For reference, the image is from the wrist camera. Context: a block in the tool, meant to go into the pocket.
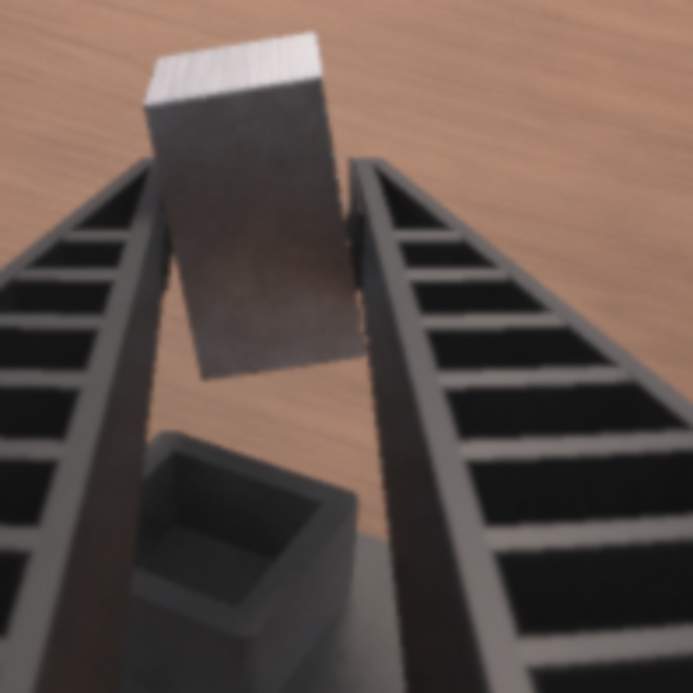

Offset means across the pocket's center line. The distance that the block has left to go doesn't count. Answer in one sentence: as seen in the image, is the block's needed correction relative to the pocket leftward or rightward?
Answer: Its needed correction is leftward.
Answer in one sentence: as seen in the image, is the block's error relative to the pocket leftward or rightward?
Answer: Its error is rightward.
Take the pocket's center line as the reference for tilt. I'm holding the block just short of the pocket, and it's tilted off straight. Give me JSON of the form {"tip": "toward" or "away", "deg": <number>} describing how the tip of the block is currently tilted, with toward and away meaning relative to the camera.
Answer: {"tip": "toward", "deg": 5.5}
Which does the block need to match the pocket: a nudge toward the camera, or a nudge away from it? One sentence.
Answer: It needs a nudge toward the camera.
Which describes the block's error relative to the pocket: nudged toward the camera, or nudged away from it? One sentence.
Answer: It's nudged away from the camera.
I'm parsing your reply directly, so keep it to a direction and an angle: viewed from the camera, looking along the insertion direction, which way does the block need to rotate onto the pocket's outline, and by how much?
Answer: clockwise 28.7°
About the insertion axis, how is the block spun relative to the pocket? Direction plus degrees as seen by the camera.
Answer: CCW 28.7°
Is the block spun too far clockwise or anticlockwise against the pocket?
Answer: anticlockwise
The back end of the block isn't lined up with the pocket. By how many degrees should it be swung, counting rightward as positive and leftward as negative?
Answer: +10.4°
